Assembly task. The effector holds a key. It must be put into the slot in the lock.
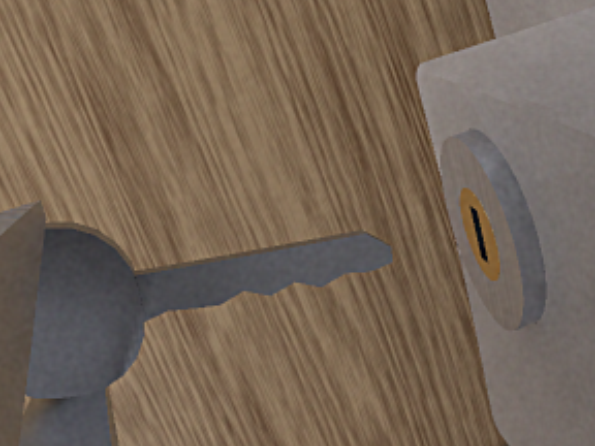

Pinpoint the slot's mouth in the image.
(479, 234)
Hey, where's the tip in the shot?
(390, 252)
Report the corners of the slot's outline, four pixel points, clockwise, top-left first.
(469, 205), (477, 210), (489, 263), (481, 257)
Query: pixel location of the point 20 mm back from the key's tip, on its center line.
(234, 282)
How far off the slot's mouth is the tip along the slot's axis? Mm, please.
12.1 mm
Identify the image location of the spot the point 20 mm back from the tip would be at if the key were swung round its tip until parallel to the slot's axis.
(239, 302)
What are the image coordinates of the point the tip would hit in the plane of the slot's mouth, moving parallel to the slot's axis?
(476, 221)
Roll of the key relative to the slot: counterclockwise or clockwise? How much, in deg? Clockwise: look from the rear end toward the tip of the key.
2° counterclockwise
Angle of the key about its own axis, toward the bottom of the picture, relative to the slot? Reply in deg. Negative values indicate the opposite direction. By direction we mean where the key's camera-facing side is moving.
-2
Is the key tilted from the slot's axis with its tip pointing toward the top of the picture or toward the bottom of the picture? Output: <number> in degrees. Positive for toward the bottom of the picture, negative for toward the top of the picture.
+7
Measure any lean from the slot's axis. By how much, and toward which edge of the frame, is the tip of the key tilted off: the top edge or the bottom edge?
7° toward the bottom edge
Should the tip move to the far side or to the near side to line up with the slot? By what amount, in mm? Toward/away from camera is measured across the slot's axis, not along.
0.6 mm to the far side
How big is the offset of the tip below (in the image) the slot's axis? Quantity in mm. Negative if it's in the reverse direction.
-1.6
